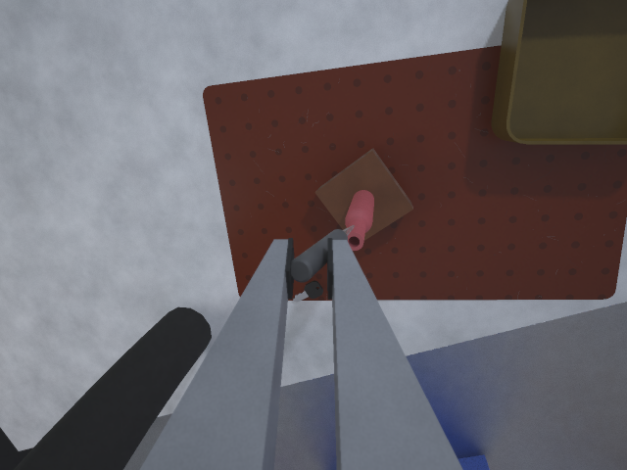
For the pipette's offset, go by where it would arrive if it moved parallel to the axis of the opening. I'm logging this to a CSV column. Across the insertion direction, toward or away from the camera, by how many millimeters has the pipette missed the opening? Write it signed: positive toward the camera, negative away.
14.1
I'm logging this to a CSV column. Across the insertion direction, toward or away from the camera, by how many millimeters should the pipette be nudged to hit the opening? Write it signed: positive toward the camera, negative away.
-14.1
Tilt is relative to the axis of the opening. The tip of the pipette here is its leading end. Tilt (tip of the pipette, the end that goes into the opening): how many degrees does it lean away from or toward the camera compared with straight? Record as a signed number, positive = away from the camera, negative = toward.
2°
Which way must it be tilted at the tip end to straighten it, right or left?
left
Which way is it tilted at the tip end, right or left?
right
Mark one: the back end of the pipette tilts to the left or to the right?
left
